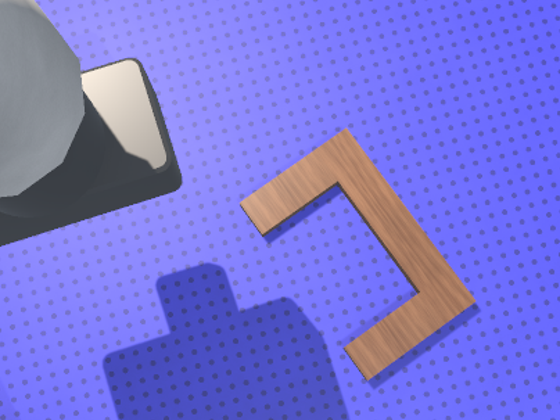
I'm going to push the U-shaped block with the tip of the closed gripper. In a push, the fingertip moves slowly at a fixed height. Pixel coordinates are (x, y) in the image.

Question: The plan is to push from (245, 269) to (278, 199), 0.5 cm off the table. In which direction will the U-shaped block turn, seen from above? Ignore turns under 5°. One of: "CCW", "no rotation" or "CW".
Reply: CW
